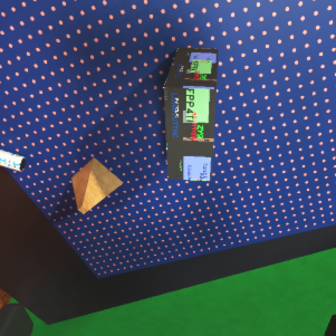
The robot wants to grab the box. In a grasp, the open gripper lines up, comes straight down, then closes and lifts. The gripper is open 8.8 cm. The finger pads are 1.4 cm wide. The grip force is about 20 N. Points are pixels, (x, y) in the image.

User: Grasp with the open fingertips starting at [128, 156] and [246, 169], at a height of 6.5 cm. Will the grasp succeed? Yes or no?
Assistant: Yes
